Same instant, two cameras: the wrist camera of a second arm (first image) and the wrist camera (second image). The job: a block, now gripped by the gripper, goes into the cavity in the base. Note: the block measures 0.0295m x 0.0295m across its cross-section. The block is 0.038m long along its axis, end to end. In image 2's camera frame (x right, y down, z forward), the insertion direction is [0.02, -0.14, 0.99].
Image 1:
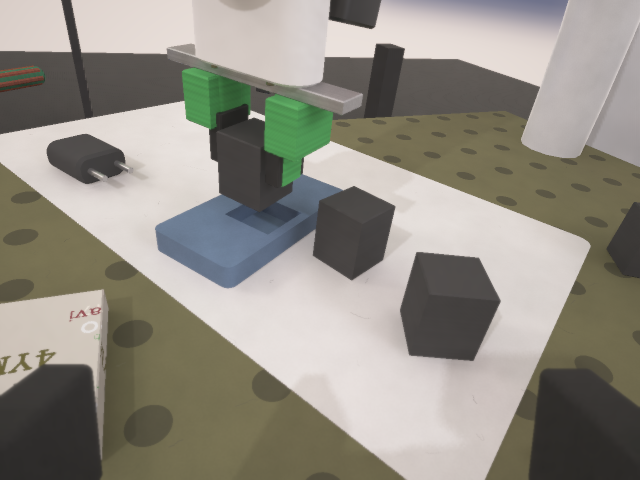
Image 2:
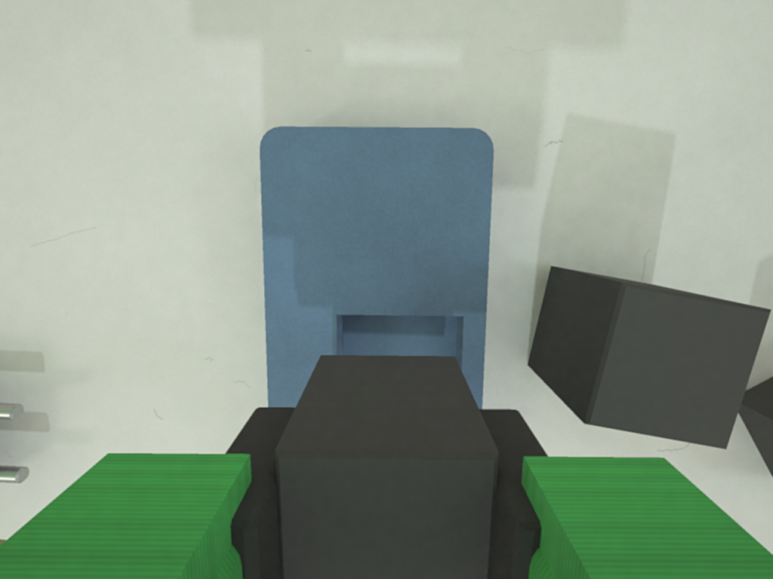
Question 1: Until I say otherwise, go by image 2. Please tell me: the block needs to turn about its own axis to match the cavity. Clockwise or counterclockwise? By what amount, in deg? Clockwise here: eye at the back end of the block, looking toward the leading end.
0 degrees

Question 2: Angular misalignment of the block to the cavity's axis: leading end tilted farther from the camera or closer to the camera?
closer

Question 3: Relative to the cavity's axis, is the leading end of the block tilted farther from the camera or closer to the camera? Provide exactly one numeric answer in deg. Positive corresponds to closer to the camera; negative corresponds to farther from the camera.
2

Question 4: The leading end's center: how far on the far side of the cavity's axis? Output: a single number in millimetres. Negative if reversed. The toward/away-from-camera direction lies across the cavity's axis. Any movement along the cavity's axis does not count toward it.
4

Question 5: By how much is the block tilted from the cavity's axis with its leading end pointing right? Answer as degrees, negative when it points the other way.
-1

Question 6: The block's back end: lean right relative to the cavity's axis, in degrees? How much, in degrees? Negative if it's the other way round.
1
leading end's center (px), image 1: [256, 193]
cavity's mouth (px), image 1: [263, 213]
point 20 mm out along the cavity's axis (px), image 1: [265, 183]
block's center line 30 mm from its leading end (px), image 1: [256, 145]
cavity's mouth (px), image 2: [399, 376]
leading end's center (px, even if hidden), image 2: [387, 416]
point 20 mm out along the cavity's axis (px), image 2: [399, 410]
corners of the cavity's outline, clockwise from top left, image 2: [336, 314], [463, 316], [459, 436], [337, 433]
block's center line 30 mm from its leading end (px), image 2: [386, 511]
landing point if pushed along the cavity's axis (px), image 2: [388, 391]
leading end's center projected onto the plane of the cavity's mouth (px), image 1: [255, 214]
